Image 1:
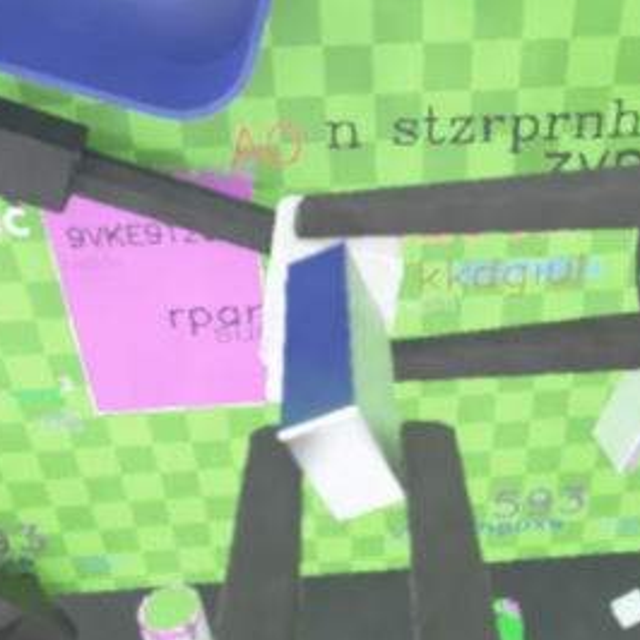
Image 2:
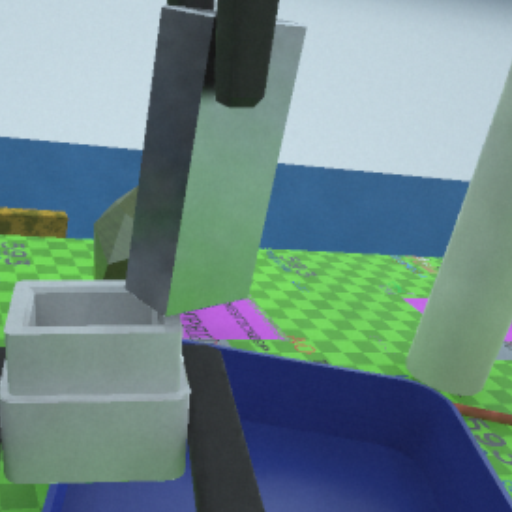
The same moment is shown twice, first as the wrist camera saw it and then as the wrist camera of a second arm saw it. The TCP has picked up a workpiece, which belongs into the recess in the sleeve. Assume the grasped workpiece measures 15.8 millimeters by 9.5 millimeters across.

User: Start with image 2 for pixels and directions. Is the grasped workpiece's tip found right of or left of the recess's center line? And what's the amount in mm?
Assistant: right, 13.4 mm
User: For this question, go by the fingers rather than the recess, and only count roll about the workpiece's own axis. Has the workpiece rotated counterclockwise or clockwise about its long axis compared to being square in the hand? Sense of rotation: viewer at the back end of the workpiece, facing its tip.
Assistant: counterclockwise
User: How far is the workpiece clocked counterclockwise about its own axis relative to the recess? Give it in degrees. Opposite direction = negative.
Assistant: 33
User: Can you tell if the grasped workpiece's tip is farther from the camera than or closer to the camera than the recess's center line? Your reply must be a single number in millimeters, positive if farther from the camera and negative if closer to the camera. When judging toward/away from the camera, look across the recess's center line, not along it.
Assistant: 1.8
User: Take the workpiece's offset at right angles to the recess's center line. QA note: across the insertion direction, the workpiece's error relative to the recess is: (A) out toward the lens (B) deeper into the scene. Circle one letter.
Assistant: B
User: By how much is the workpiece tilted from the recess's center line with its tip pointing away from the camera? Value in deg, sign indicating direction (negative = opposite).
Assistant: 0
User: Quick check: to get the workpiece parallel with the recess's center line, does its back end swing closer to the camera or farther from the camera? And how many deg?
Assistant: 0 degrees
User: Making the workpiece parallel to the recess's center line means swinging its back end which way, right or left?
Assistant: left
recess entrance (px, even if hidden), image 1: [328, 354]
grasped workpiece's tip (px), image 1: [337, 293]
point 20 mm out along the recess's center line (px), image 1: [328, 447]
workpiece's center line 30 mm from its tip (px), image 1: [343, 424]
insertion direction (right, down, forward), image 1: [-0.06, -0.70, 0.71]
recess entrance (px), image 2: [94, 304]
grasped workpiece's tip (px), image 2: [187, 295]
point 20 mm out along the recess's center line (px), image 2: [92, 167]
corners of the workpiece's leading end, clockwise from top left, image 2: [124, 290], [205, 275], [247, 299], [165, 318]
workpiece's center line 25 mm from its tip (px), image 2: [217, 122]
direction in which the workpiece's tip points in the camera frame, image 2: [-0.13, 0.89, 0.44]
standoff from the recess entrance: 1.1 mm
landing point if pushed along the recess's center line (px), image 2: [186, 301]
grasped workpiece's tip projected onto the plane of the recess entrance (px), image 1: [337, 288]
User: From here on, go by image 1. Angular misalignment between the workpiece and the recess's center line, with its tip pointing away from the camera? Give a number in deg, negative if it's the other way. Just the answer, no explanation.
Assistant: 6
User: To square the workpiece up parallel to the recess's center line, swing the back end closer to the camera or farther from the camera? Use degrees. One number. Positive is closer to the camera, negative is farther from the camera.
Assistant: -6
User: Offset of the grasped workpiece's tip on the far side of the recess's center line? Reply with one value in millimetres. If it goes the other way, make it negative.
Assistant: -13.5
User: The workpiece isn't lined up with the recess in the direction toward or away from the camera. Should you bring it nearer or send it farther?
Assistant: Farther
